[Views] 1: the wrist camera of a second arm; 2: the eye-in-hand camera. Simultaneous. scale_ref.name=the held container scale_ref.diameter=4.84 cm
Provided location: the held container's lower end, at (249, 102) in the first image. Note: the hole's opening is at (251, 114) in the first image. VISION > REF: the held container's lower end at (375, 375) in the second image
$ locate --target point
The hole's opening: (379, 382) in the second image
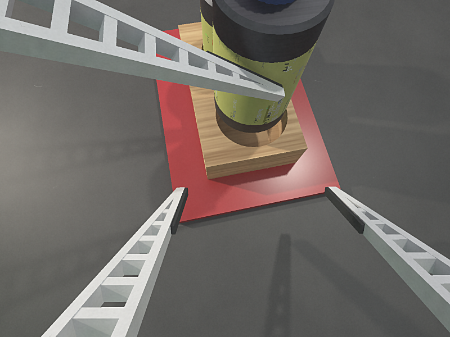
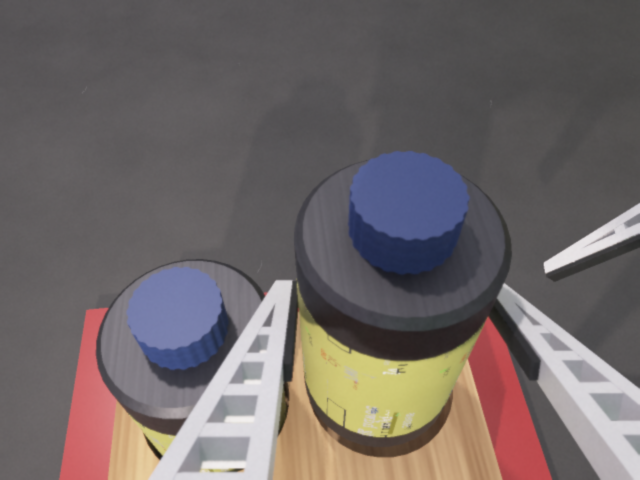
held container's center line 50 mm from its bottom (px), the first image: (261, 45)
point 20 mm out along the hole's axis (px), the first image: (255, 97)
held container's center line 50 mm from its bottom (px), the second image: (389, 300)
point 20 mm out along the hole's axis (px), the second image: (384, 358)
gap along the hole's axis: 11.3 mm
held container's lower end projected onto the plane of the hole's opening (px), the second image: (373, 388)
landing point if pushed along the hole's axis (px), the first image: (248, 111)
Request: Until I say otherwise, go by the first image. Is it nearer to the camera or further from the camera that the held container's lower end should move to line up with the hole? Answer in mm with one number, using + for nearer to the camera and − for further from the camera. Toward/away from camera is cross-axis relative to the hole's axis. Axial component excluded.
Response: 1.6
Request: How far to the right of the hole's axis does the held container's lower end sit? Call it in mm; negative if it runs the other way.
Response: -2.9
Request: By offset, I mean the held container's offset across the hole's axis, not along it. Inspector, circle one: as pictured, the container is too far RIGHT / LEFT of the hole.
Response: Left
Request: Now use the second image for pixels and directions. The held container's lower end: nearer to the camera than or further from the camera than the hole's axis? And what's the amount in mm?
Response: nearer, 2.8 mm
